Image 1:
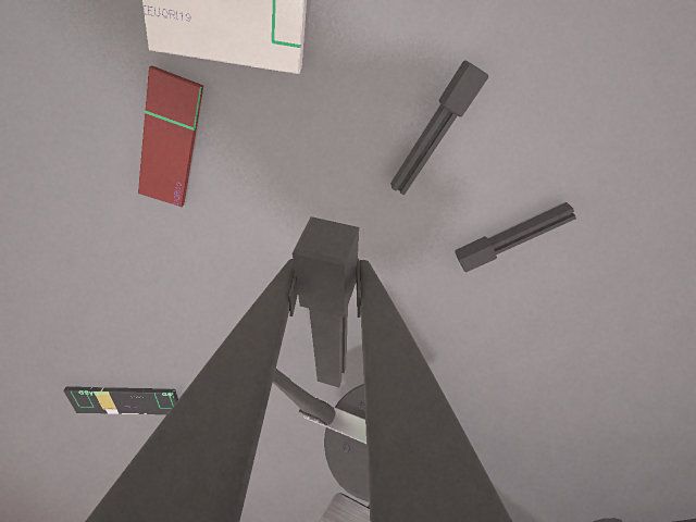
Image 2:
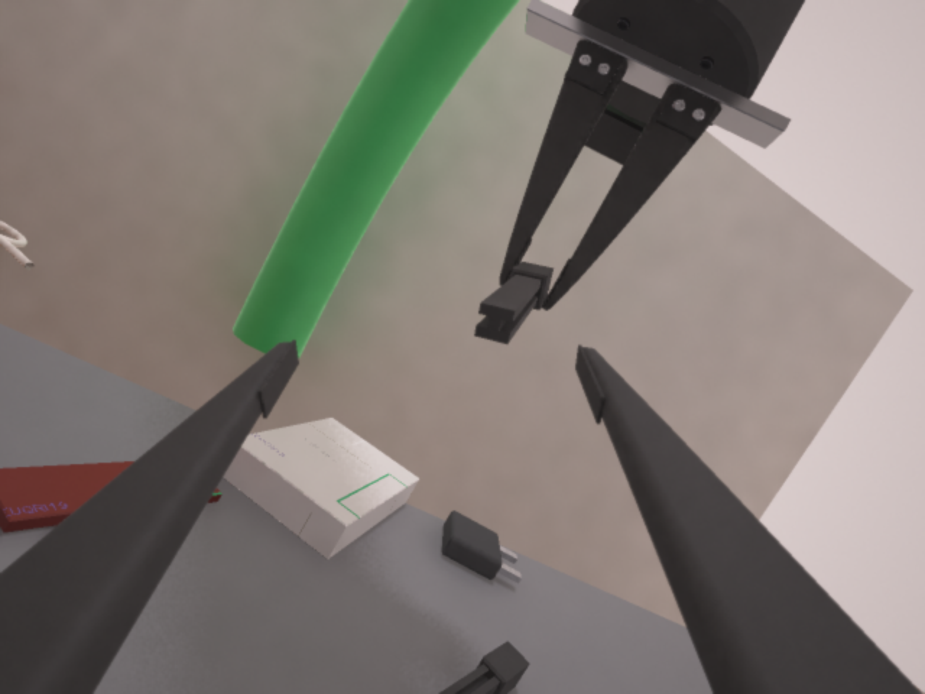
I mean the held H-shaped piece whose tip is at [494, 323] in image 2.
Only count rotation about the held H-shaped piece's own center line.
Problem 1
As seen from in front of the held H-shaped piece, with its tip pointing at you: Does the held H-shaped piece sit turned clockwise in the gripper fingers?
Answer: No

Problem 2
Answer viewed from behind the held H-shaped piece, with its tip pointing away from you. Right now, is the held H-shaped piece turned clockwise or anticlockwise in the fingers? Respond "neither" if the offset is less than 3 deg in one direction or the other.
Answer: Clockwise

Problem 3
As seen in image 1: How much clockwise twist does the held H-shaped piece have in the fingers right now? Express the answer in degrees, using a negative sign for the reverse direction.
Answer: 16

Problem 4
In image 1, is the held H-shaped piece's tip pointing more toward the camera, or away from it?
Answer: Away
